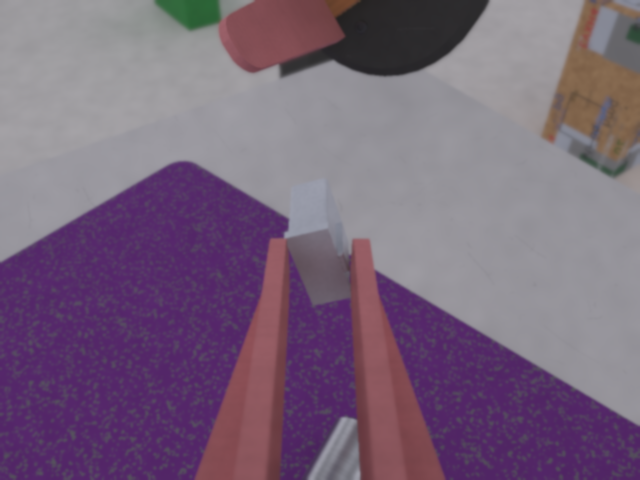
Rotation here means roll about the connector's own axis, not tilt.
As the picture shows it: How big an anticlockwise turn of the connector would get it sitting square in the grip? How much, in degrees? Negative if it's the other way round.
-17
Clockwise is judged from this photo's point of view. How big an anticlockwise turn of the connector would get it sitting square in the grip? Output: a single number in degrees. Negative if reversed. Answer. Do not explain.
-17
